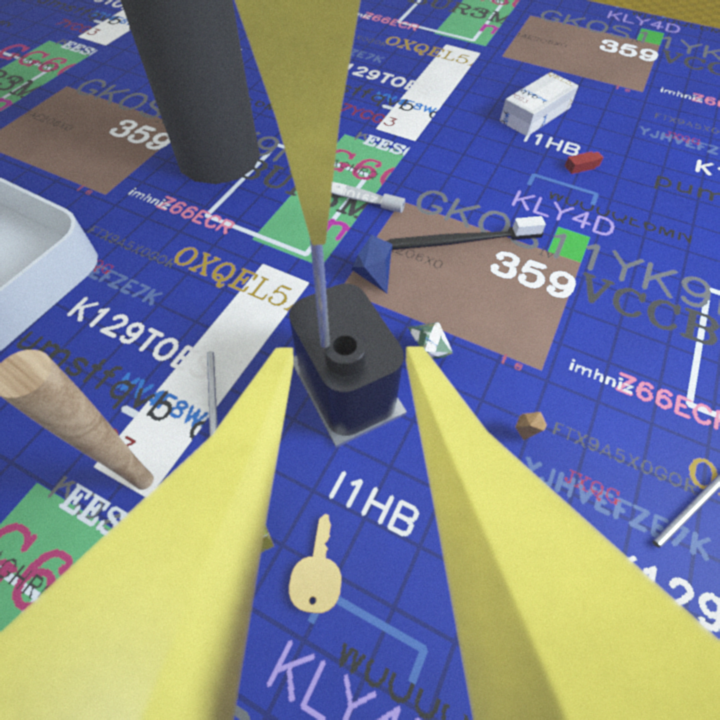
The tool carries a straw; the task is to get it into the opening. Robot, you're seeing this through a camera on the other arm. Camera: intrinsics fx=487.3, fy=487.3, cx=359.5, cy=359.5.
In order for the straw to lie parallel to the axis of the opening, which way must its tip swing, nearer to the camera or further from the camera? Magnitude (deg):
0 degrees
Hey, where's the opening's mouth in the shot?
(345, 345)
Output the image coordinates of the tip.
(325, 343)
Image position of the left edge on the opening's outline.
(332, 346)
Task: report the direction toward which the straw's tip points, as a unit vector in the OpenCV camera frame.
[-0.01, 0.54, 0.84]
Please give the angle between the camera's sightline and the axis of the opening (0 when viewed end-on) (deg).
34
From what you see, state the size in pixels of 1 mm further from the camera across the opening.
1.6
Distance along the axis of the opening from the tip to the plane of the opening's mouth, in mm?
2.5 mm
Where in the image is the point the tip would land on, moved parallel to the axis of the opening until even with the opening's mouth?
(325, 346)
